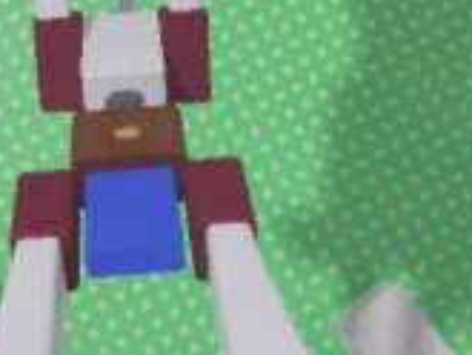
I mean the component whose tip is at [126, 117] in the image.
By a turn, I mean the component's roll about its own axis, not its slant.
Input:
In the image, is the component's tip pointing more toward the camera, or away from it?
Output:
away
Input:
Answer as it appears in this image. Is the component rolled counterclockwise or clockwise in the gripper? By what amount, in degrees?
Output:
0°
